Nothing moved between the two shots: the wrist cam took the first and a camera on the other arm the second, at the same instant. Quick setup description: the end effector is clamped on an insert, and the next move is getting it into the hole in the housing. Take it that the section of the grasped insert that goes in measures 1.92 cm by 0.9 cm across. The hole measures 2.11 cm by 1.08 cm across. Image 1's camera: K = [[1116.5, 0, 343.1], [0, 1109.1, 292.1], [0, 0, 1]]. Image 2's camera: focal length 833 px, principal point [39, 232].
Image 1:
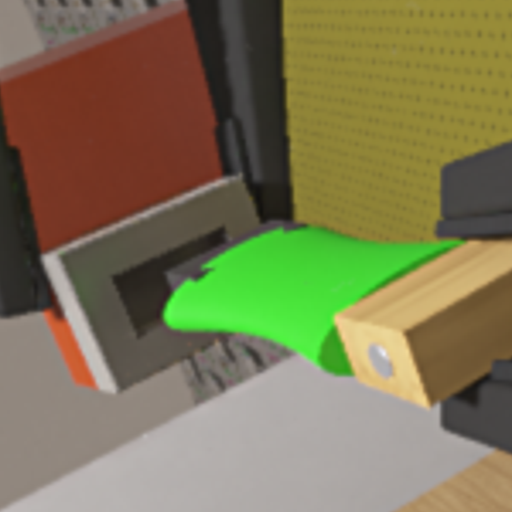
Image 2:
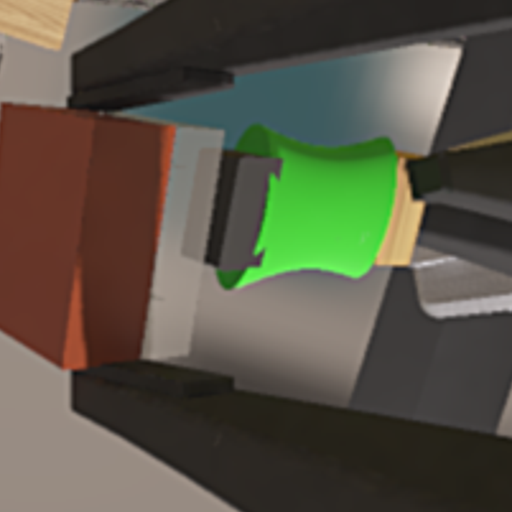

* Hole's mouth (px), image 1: [182, 280]
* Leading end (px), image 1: [227, 271]
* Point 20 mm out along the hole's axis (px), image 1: [232, 278]
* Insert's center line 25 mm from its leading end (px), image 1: [307, 285]
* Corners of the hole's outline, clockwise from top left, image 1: [110, 276], [224, 225], [249, 285], [138, 338]
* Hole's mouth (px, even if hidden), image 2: [154, 227]
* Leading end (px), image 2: [208, 208]
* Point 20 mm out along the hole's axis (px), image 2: [241, 227]
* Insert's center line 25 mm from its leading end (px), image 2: [294, 207]
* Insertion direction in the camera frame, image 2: [-0.83, 0.01, -0.56]
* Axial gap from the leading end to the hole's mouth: 11.5 mm
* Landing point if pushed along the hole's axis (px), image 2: [157, 208]
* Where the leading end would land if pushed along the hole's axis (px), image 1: [199, 273]
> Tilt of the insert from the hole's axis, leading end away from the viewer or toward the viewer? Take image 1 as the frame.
Toward
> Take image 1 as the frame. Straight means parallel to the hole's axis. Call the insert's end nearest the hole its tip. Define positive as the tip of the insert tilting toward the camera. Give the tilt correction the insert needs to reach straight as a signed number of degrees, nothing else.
-2
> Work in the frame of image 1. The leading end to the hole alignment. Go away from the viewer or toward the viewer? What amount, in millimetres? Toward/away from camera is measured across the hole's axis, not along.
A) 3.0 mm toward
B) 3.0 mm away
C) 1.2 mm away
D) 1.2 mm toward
A
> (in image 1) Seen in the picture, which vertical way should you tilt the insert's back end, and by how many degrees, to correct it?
Up, 6°
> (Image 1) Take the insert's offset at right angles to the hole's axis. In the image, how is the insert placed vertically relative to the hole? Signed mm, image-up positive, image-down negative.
+1.1 mm
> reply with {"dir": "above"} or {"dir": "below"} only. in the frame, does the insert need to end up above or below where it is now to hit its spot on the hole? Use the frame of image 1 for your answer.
{"dir": "below"}
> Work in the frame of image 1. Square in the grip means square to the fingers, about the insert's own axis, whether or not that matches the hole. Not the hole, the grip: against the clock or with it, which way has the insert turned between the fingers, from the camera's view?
against
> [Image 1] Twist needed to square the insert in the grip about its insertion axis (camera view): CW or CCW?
CW
